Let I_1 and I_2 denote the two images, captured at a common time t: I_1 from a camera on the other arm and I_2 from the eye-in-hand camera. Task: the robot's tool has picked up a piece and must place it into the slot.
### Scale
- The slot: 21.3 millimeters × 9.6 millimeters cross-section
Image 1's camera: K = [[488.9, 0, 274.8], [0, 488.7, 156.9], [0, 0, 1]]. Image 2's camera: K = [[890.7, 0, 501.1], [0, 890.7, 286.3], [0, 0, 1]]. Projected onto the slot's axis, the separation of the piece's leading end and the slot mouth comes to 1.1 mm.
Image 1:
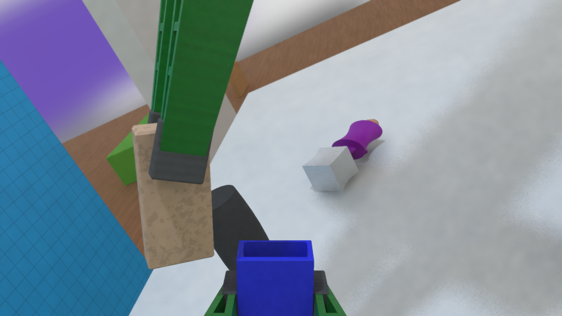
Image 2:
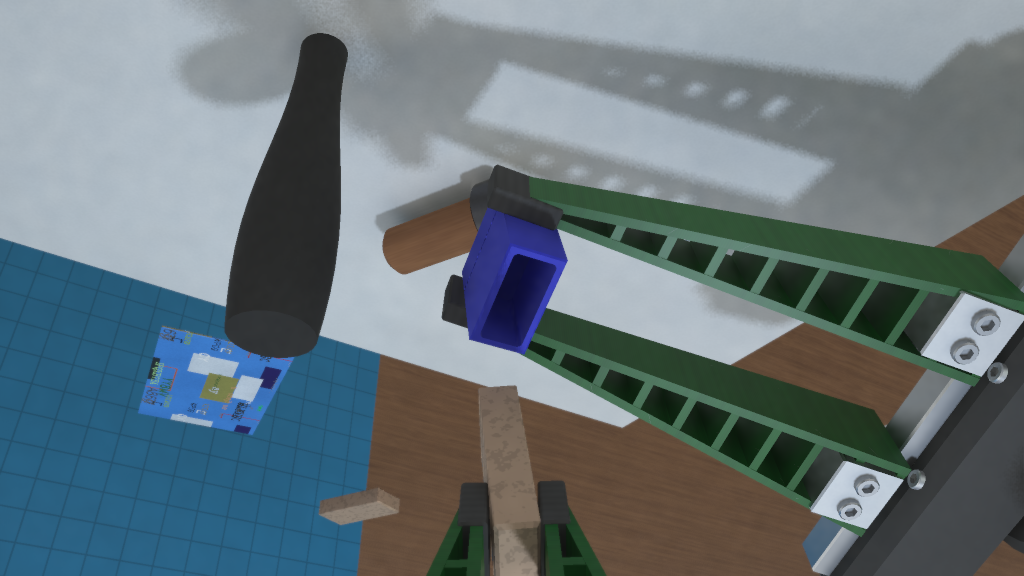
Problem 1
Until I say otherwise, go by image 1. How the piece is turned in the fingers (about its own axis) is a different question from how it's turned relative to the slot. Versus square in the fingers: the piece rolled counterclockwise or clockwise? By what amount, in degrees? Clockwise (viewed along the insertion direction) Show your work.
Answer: Across its tip, its midline runs from [149, 263] to [209, 251]
Square in the fingers, that would run from [149, 263] to [209, 251]
So it's rolled about 0°
Final answer: 0°

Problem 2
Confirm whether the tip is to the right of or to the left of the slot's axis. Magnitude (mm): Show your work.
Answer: Tip at [179, 257], slot at [275, 249]
Gap along the axis ≈ 1.1 mm
Pushed straight in, it lands at [180, 260]
Its miss has a component of 95.6 px left
Scale that way ≈ 3.15 px/mm
Offset = 95.6 / 3.15 = 30.3 mm
Final answer: 30.3 mm left

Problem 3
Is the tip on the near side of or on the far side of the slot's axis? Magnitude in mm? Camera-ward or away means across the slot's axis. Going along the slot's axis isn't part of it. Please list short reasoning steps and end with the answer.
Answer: Image 1: tip at [179, 257], slot at [275, 249]
Image 2: tip at [498, 420], slot at [517, 301]
Let g be the gap along the axis, d the offset away from image 1's camera, and s the offset to the right in image 1
s ≈ -30.4 mm
In image 1 it looks -2.5 mm out along the axis: 0.86 g + 0.5 d + 0.05 s = -2.5
In image 2 it looks -9.8 mm across the axis (right is positive): -0.9 d + 0.43 s = -9.8
Solving: g = 1.0 mm, d = -3.6 mm
Final answer: 3.6 mm to the near side

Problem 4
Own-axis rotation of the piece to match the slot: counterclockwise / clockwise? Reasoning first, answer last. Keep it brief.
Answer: Across its tip, its midline runs from [149, 263] to [209, 251]
Matched to the slot, that would run from [149, 257] to [210, 257]
So it's rolled about 22° counterclockwise
Final answer: Clockwise
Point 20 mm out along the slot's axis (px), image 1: [275, 193]
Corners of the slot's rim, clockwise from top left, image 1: [243, 241], [307, 241], [308, 257], [241, 257]
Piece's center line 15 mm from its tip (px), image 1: [176, 214]
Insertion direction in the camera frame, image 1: [0.00, 0.94, 0.34]
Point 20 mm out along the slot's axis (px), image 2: [528, 354]
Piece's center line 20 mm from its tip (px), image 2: [506, 481]
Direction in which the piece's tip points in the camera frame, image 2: [-0.09, -0.49, 0.87]
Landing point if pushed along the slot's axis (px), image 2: [497, 417]
